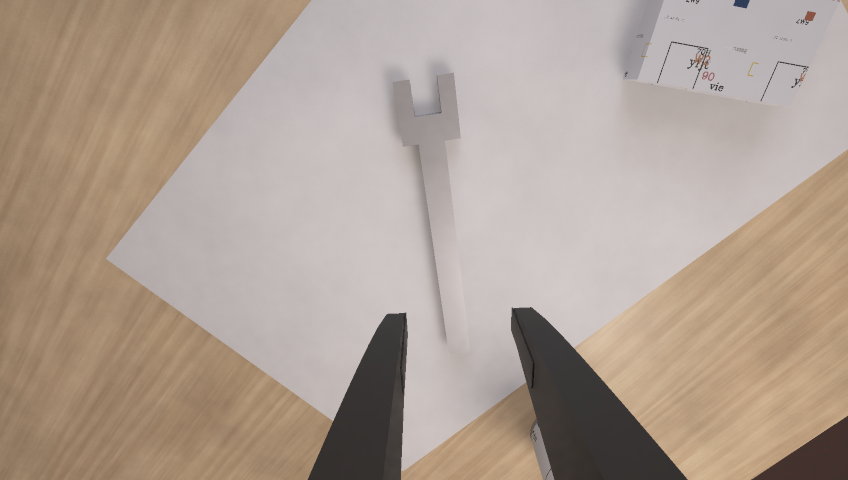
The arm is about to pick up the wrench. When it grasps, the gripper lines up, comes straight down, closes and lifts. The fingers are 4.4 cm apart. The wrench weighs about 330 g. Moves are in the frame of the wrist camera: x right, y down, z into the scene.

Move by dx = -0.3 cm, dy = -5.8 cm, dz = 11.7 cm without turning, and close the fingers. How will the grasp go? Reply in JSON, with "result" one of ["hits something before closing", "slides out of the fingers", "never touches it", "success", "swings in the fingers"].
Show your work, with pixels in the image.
Open fingertips: (409, 208) and (471, 205)
Their height above the table: 0.3 cm
Way in: clear.
The fingers overlap it by 0.7 cm from their tips.
Width at the pads: 1.8 cm
Once gripped, the pads press on it about 5° from head-on.
Weight: about 330 g
Center of mass: (441, 218), 0.8 cm horizontally from the middle of where it's gripped
The pads can hold that.
Answer: {"result": "success"}
